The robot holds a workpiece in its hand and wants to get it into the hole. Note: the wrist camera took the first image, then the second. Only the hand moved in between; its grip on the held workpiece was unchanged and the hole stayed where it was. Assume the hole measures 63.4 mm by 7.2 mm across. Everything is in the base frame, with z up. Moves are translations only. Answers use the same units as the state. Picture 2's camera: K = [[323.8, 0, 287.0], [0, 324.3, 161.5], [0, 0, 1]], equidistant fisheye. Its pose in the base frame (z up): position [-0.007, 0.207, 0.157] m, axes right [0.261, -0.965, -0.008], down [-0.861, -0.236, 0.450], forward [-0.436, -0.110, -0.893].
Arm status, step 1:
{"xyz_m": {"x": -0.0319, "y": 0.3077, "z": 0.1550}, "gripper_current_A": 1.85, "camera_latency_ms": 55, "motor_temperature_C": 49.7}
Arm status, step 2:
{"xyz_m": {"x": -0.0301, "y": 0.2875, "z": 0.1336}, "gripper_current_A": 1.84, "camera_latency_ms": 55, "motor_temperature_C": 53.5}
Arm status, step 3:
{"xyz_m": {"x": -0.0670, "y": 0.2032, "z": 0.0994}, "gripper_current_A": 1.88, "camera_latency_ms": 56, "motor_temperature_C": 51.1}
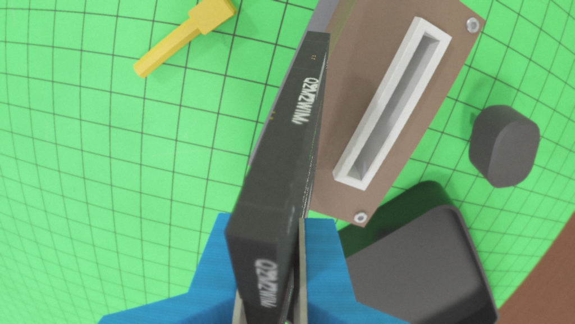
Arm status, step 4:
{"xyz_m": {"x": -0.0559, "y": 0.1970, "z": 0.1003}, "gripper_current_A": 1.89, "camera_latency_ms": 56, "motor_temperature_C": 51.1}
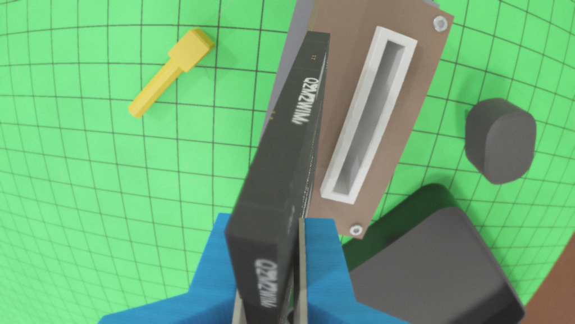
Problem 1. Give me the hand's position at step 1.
{"x": -0.0319, "y": 0.3077, "z": 0.1550}

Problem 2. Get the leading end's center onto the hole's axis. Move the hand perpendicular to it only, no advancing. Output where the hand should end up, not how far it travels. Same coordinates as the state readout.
{"x": -0.0543, "y": 0.1747, "z": 0.1003}

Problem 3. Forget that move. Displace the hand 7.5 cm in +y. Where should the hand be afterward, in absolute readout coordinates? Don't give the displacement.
{"x": -0.0559, "y": 0.2720, "z": 0.1003}
